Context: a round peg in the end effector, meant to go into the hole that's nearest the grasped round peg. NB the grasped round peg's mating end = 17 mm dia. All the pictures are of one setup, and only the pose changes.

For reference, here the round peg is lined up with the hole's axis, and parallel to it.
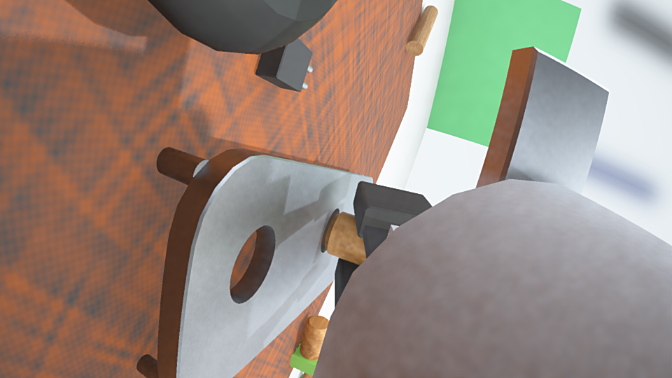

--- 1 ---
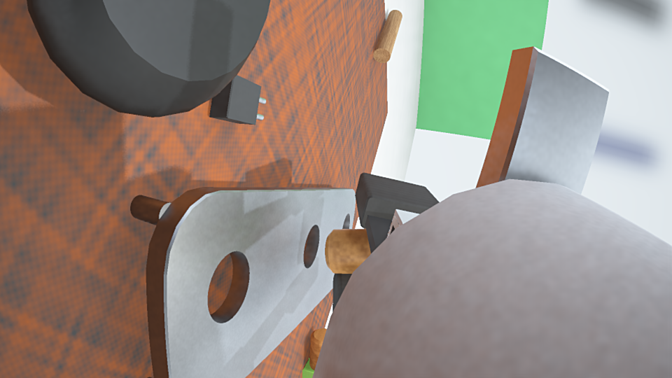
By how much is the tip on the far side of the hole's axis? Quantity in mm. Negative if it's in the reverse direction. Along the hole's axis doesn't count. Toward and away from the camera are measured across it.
-2.4
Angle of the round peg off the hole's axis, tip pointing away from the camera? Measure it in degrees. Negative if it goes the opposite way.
3
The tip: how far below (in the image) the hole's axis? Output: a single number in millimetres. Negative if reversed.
0.3
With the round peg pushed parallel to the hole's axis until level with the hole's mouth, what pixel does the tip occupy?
[310, 246]
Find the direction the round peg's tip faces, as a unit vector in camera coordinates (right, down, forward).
[-0.96, 0.05, 0.26]

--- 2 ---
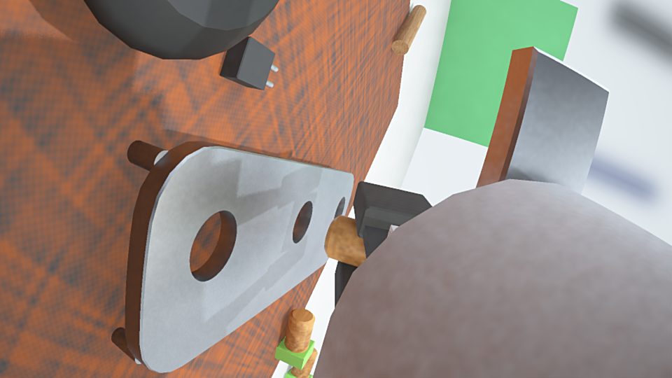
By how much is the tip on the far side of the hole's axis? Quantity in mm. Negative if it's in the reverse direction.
-1.9
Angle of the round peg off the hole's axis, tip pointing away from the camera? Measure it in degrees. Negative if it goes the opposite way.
1
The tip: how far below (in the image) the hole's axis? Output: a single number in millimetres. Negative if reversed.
1.0
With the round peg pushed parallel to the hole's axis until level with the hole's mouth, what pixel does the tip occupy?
[300, 224]
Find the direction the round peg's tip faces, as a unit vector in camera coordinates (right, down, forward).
[-0.93, -0.25, 0.25]

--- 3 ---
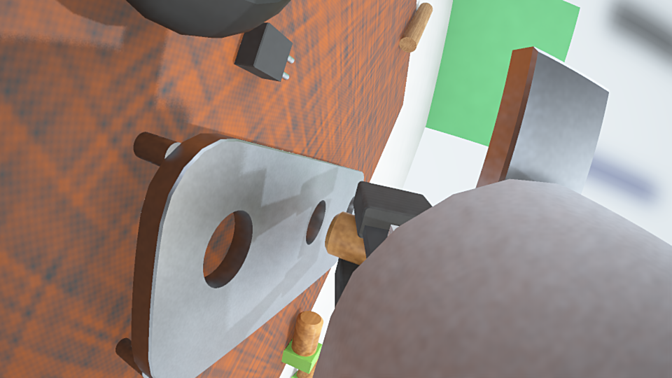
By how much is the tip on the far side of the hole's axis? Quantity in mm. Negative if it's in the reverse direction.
1.6
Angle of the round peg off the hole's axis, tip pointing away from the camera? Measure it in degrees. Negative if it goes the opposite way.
0
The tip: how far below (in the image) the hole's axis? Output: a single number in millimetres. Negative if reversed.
1.1
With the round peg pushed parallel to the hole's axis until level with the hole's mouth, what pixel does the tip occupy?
[316, 225]
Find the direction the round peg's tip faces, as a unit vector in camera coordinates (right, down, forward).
[-0.92, -0.30, 0.24]

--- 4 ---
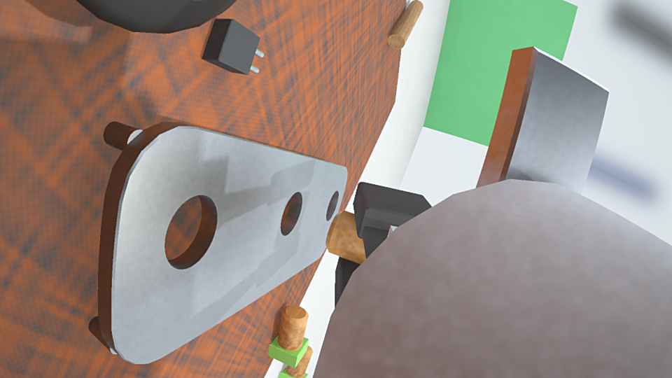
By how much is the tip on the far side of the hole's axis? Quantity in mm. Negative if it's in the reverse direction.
1.6
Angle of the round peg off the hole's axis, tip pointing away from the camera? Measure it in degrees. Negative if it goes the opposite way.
-2
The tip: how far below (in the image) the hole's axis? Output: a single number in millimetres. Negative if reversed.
0.5
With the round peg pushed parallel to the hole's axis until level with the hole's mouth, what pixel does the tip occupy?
[292, 215]
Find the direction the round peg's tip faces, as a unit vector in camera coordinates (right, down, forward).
[-0.93, -0.31, 0.20]

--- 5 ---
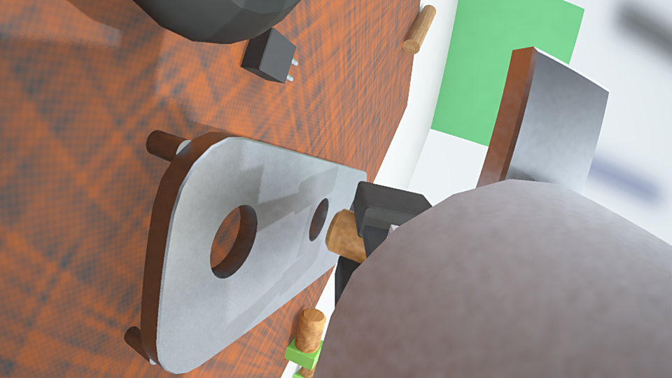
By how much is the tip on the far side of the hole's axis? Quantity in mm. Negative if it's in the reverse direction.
-2.7
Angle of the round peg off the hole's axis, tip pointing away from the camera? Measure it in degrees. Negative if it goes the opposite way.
-2
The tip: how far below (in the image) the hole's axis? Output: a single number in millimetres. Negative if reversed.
1.2
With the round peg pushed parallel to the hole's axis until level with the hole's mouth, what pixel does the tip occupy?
[316, 222]
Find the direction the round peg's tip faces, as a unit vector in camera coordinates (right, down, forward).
[-0.92, -0.33, 0.23]

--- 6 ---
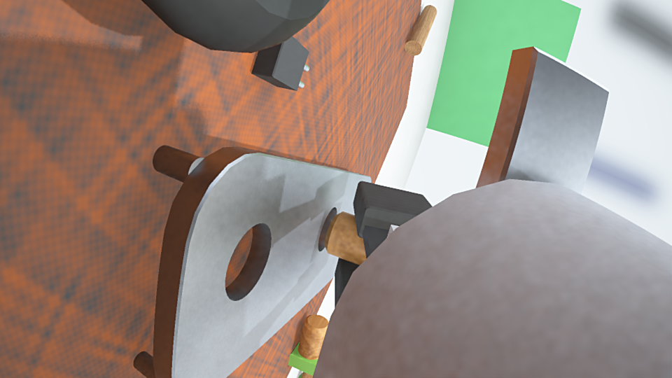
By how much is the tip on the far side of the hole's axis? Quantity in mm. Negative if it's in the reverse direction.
0.0
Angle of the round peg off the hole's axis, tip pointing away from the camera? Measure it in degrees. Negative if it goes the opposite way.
0
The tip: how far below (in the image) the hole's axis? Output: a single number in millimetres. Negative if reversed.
0.0
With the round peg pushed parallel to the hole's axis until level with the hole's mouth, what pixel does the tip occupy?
[327, 229]
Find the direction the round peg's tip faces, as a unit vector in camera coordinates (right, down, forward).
[-0.92, -0.30, 0.24]

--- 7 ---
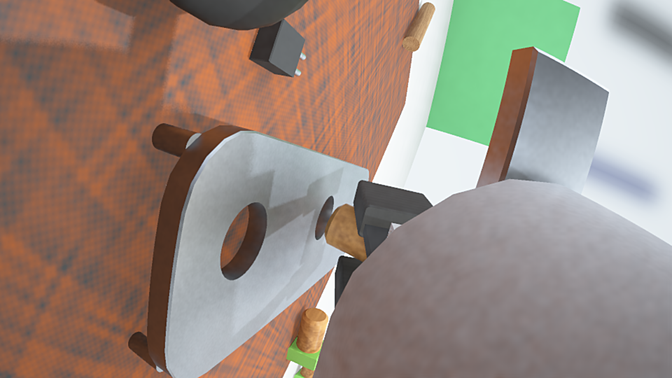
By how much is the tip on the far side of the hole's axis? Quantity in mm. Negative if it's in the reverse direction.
0.1
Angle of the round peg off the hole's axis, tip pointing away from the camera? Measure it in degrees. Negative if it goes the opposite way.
3
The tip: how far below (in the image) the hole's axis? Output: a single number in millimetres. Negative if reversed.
0.3
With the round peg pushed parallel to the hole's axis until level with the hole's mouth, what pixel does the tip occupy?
[324, 218]
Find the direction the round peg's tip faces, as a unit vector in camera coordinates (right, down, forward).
[-0.87, -0.40, 0.30]
